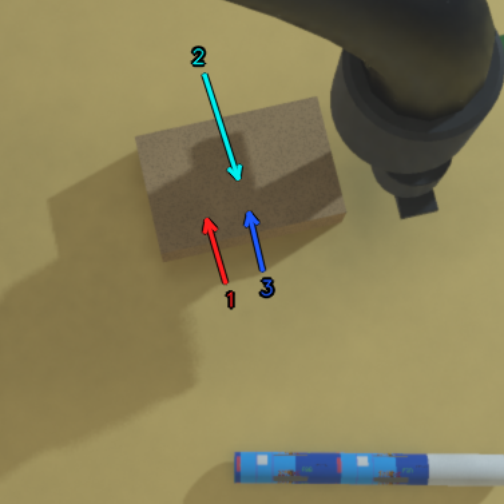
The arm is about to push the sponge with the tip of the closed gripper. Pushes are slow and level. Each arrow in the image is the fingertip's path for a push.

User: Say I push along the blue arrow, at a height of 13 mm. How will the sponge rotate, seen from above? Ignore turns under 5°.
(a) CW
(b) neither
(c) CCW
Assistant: b

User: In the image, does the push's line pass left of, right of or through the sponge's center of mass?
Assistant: Through it

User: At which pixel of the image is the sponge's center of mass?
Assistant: (239, 179)

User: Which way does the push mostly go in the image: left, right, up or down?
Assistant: up

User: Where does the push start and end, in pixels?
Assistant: From (262, 269) to (249, 213)
